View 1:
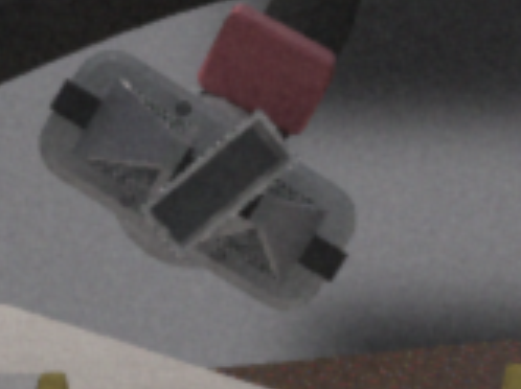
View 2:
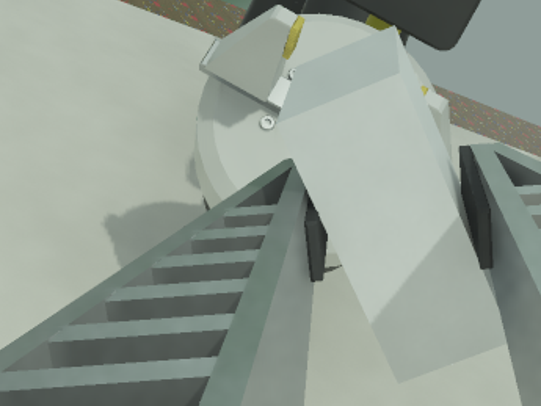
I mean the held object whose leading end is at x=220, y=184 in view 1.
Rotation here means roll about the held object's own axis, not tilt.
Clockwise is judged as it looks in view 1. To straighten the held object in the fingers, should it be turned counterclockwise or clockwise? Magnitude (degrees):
18° counterclockwise
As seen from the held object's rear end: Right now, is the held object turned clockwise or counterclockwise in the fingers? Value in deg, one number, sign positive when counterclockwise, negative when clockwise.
18
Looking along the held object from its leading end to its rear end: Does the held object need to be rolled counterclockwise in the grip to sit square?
Yes
